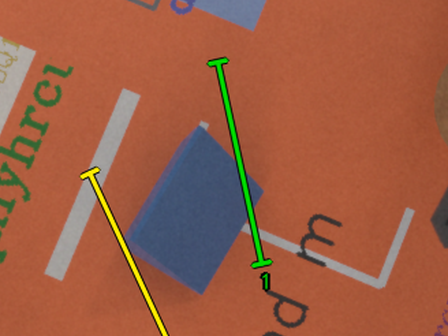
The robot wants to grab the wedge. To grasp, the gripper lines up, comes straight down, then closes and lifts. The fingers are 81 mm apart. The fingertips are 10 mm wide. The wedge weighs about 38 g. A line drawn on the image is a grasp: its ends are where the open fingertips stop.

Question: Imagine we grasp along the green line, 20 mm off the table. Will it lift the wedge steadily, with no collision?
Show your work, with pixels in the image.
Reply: Open fingertips: (217, 62) and (261, 263)
Way in: clear.
The fingers overlap it by 4 mm from their tips.
They meet a corner or a slope.
That's too steep for friction to hold.
Answer: No
